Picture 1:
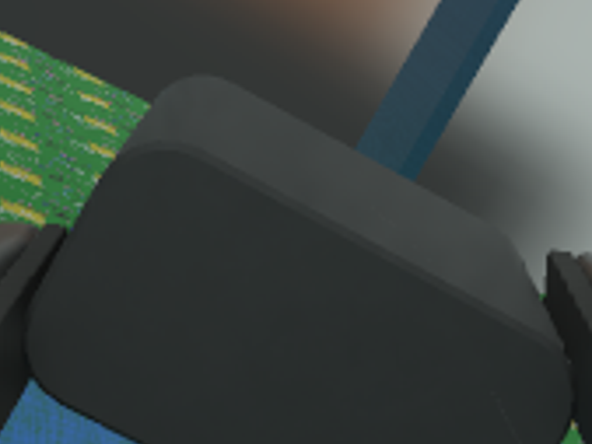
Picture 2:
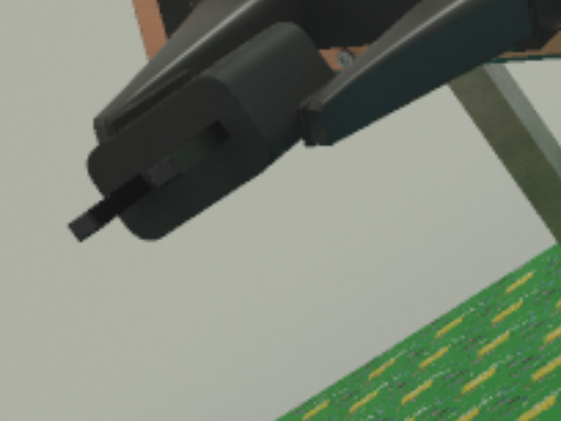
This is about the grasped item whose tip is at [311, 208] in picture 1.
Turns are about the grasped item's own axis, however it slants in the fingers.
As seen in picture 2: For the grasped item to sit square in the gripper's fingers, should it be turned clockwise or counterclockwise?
Clockwise
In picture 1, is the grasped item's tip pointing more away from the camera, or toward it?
Away
